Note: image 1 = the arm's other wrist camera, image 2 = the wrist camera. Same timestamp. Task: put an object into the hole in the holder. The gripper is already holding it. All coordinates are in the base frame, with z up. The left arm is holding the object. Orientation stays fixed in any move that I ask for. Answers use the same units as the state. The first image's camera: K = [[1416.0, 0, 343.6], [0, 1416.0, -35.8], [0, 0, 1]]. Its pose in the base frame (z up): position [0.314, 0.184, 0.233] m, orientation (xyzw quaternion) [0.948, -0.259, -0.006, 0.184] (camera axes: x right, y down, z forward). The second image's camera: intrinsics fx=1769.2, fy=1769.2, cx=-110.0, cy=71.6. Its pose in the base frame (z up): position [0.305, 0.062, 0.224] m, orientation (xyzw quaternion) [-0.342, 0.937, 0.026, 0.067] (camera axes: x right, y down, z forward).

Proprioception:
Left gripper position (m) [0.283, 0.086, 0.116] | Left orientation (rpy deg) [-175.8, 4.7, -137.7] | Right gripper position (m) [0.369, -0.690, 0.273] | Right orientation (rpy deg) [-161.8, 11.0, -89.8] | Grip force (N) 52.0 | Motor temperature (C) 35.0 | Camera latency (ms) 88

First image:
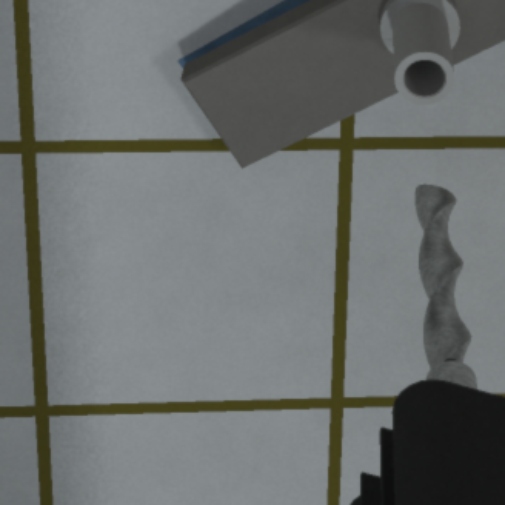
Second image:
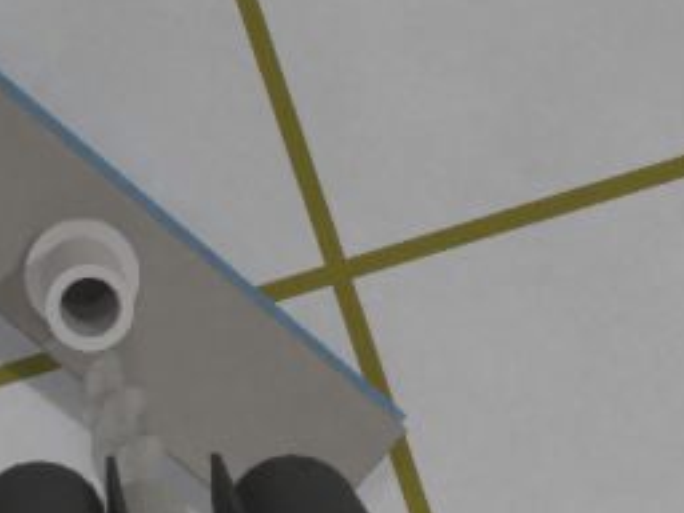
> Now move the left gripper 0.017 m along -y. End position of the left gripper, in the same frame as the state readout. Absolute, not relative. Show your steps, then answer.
Now at [0.283, 0.086, 0.116]
Move by [0.000, -0.017, 0.000]
x: 0.283 + 0.000 = 0.283
y: 0.086 - 0.017 = 0.069
z: 0.116 + 0.000 = 0.116
Answer: [0.283, 0.069, 0.116]
